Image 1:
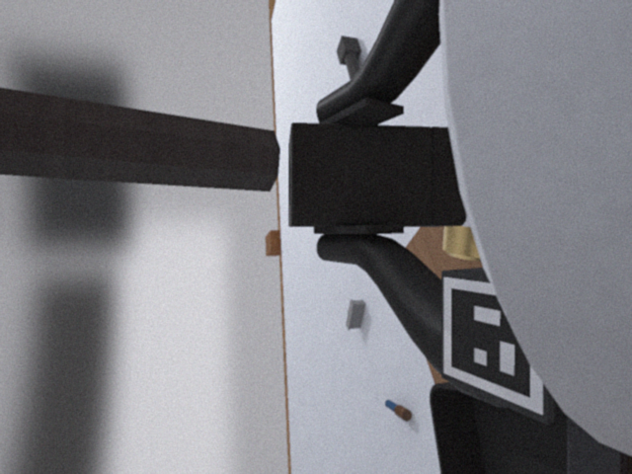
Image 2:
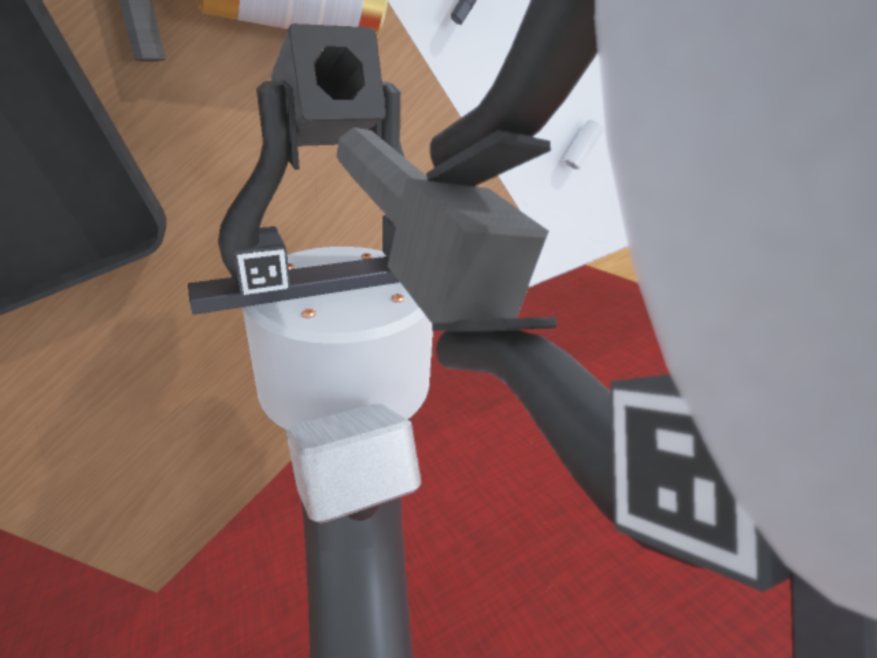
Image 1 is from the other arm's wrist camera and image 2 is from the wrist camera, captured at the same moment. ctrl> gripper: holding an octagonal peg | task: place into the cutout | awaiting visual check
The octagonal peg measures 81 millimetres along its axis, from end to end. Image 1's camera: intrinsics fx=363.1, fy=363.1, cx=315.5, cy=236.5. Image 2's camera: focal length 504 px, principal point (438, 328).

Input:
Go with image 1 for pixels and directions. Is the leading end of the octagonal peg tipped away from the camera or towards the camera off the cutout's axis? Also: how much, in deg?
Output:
Away, 24.3 degrees
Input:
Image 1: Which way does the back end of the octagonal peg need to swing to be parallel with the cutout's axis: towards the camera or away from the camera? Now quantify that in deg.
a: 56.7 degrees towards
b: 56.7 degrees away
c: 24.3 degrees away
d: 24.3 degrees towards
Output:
c
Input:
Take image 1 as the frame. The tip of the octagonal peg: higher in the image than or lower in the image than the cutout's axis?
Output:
Higher
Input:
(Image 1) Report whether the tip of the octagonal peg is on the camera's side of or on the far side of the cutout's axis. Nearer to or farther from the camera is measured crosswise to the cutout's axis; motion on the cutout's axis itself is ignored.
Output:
Camera's side
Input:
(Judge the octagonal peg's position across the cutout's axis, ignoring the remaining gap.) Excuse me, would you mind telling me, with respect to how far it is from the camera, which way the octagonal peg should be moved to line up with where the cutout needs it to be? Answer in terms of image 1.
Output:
Farther from the camera
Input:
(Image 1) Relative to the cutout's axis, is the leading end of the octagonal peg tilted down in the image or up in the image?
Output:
Down
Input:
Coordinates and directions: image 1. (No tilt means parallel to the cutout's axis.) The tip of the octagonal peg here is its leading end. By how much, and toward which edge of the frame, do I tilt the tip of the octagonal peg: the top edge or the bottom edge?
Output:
4.1° toward the top edge
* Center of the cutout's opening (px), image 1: (289, 180)
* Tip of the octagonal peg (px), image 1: (267, 161)
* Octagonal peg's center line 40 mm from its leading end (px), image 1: (42, 136)
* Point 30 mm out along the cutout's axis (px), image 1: (181, 179)
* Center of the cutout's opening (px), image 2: (339, 73)
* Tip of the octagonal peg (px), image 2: (358, 151)
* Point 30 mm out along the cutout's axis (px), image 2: (368, 37)
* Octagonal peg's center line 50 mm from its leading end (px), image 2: (424, 214)
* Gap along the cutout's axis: 5.7 mm
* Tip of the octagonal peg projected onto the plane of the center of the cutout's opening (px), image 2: (353, 154)
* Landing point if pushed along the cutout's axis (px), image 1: (293, 161)
